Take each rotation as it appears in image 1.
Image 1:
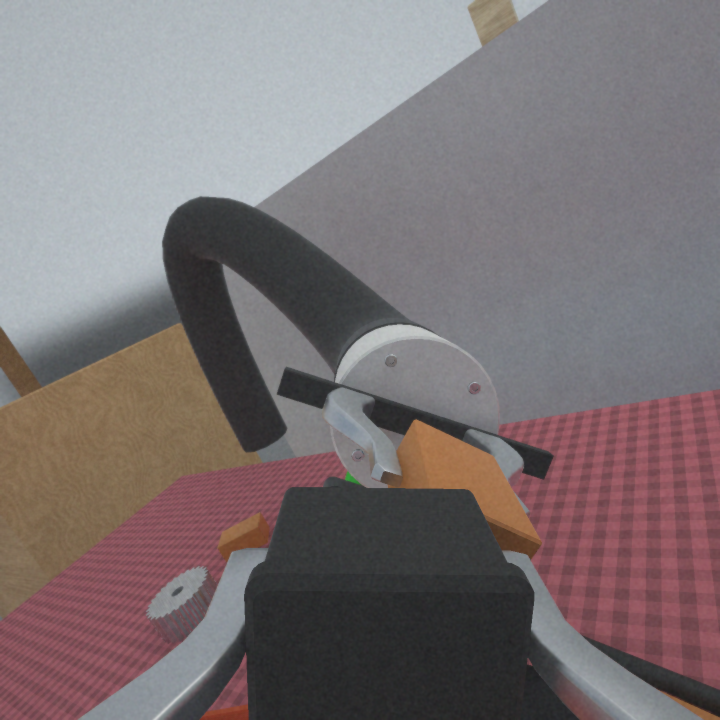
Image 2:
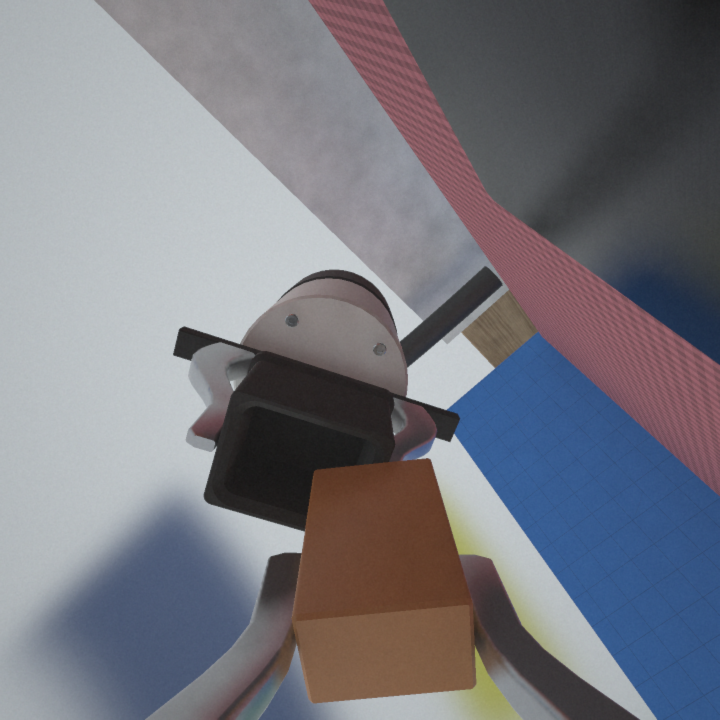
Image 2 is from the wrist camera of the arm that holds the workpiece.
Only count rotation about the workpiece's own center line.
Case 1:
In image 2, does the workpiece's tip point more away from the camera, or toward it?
Away
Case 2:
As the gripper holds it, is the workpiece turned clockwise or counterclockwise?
Clockwise
